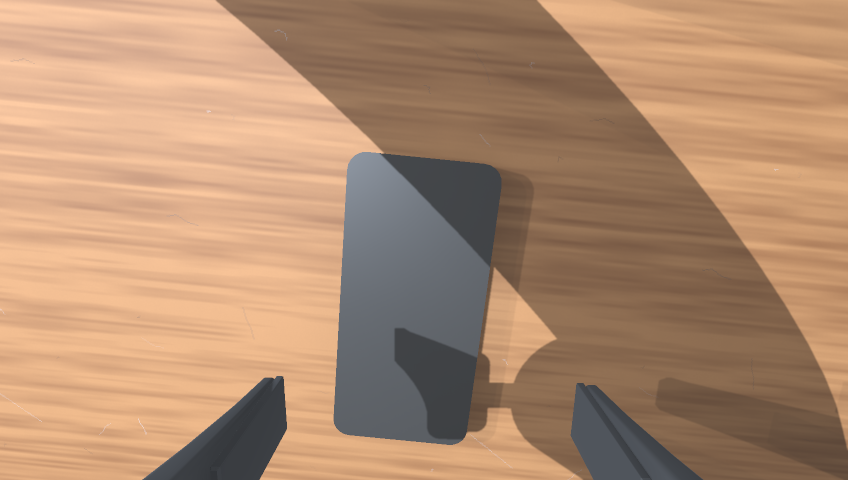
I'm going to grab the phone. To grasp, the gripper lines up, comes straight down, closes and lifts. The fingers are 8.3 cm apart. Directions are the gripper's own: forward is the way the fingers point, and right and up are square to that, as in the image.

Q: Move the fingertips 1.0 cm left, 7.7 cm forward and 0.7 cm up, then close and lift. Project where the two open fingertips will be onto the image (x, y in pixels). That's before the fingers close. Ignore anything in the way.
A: (326, 288) and (493, 292)

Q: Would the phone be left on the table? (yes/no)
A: no

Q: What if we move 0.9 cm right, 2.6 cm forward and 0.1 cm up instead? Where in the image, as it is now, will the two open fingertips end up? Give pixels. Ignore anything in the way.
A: (339, 353) and (570, 358)

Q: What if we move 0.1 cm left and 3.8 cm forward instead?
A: (320, 340) and (531, 344)

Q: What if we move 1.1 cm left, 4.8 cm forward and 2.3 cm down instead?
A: (308, 376) and (498, 381)
